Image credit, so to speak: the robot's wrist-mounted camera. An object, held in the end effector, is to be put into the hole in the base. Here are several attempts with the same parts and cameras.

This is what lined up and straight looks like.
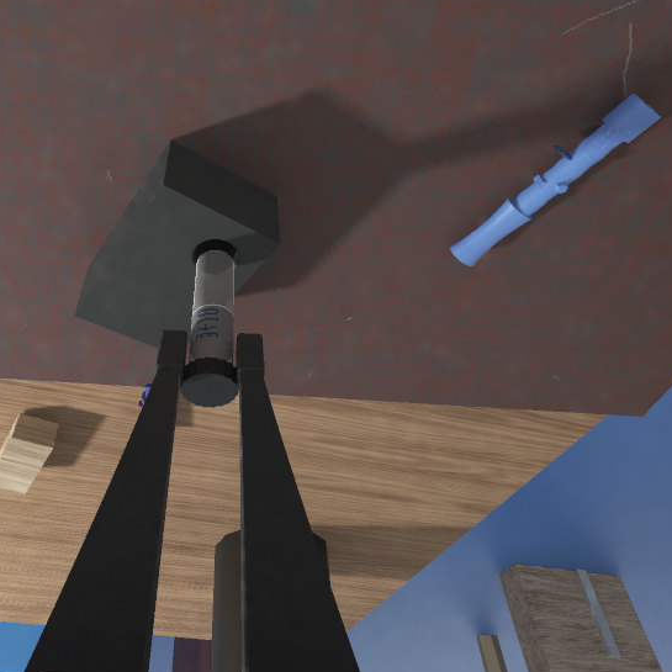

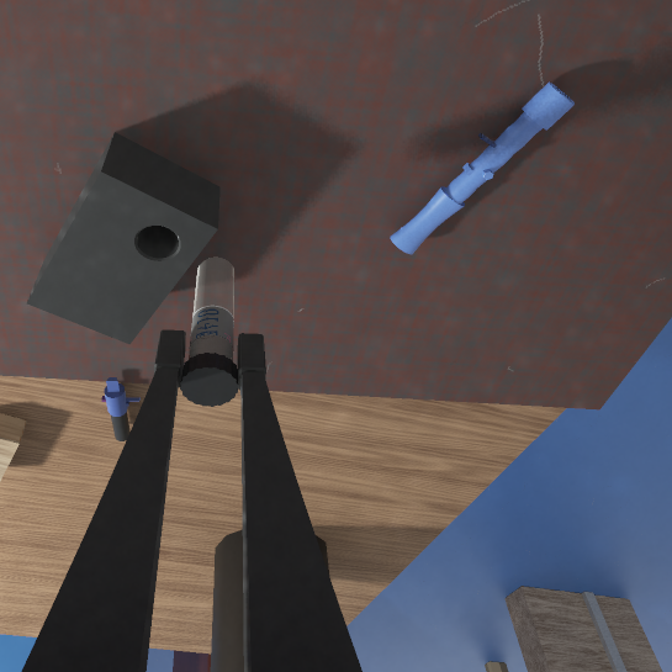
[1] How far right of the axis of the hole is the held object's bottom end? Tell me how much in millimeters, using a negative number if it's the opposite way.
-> +20
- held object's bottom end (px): (216, 270)
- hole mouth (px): (157, 243)

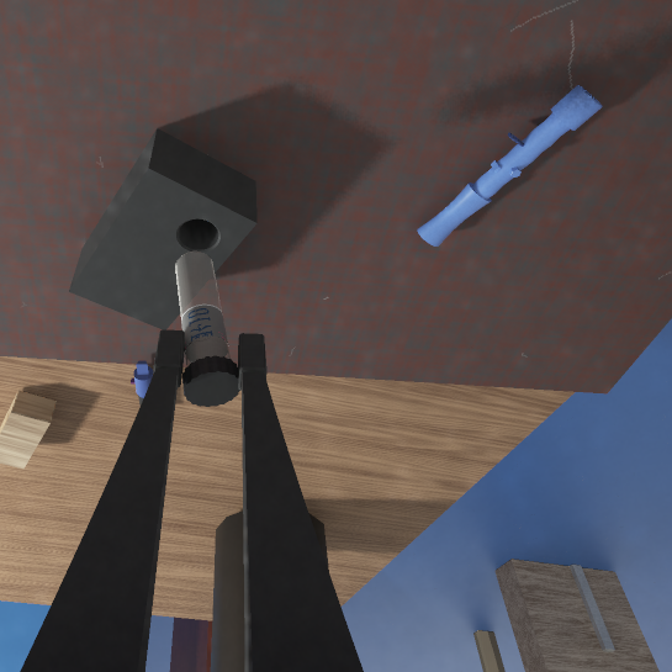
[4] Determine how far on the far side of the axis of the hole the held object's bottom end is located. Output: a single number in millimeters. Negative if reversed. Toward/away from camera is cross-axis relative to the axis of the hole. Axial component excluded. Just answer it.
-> -6
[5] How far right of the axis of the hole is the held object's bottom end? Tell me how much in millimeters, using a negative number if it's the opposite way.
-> -1
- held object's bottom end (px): (193, 263)
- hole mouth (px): (198, 236)

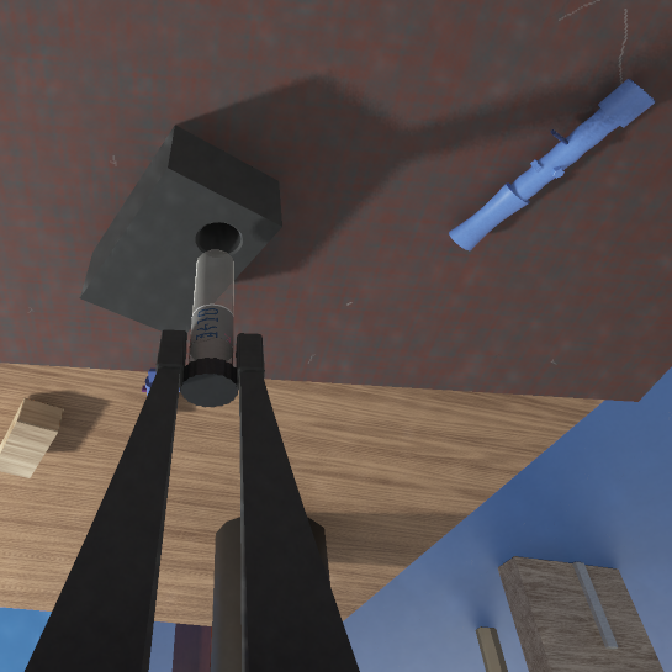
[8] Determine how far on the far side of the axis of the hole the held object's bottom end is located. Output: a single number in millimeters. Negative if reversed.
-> +1
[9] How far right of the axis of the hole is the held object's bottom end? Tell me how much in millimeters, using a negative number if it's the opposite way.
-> -1
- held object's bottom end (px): (215, 262)
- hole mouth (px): (219, 240)

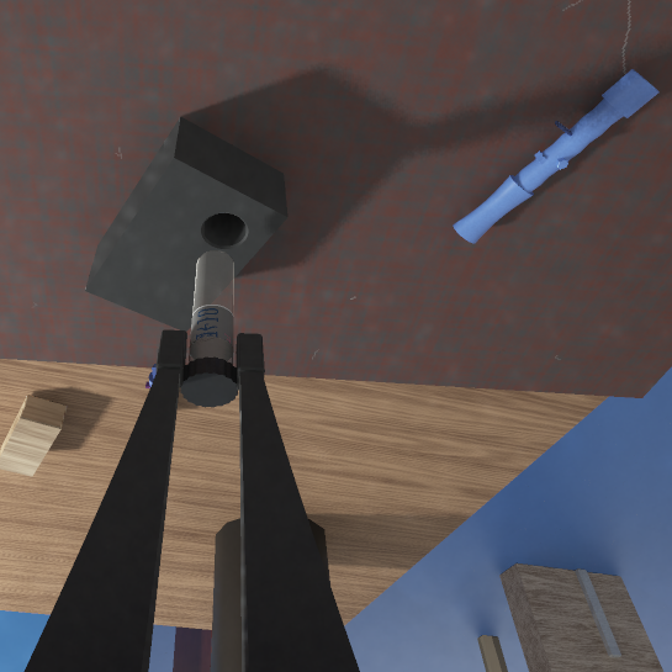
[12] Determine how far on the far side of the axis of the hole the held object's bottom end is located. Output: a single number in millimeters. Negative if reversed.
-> +4
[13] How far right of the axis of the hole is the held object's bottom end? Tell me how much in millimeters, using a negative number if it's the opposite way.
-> -2
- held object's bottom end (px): (215, 263)
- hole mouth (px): (224, 231)

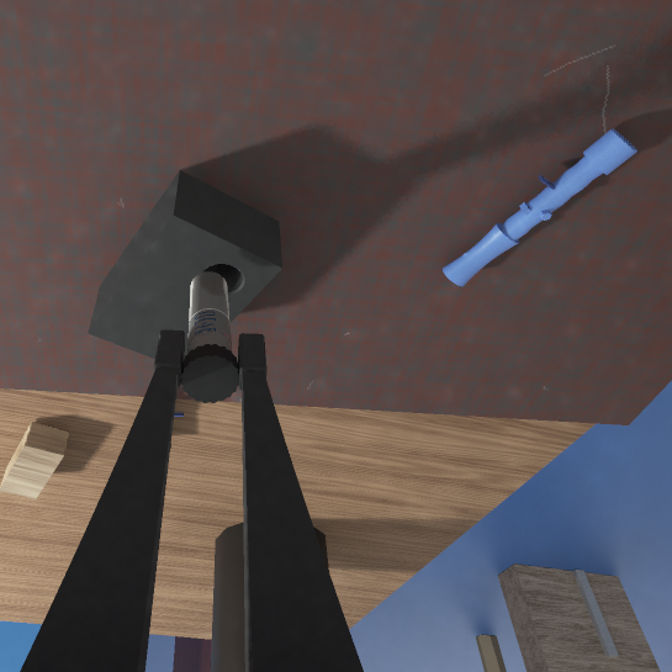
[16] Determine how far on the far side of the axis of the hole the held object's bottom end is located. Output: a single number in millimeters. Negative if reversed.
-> -5
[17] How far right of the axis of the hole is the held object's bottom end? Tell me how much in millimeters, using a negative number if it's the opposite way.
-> -4
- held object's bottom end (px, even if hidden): (208, 286)
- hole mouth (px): (222, 280)
